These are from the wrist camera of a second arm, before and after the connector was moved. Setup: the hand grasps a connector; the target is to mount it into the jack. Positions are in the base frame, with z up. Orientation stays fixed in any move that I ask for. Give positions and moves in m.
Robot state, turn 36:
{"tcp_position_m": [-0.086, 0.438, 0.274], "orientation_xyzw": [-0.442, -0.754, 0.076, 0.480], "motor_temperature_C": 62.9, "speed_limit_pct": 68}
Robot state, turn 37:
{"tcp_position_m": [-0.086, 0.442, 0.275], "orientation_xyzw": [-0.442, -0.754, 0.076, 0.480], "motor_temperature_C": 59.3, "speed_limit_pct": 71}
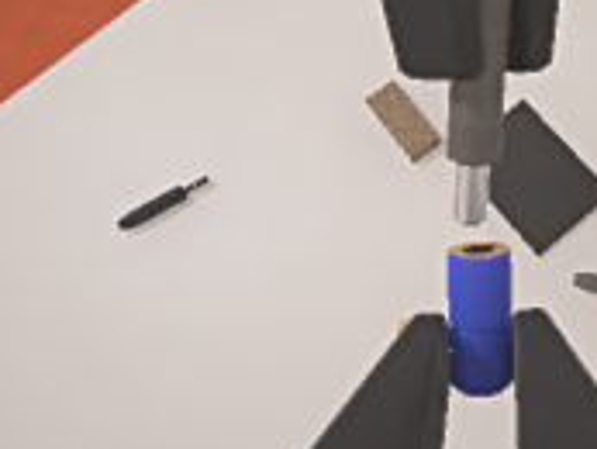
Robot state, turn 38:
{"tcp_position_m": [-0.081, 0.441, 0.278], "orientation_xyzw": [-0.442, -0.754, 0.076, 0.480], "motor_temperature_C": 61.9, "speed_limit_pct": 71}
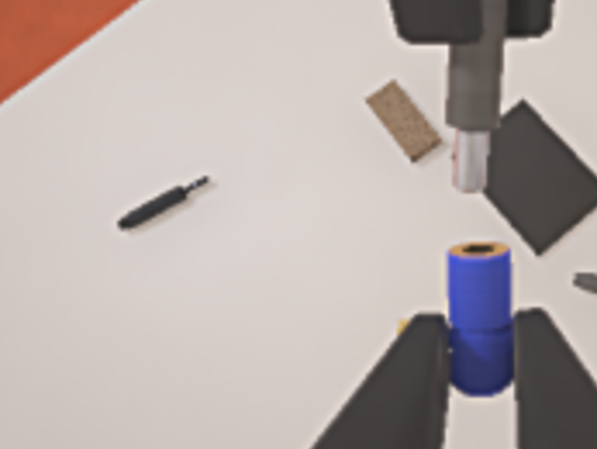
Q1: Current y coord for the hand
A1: 0.441 m
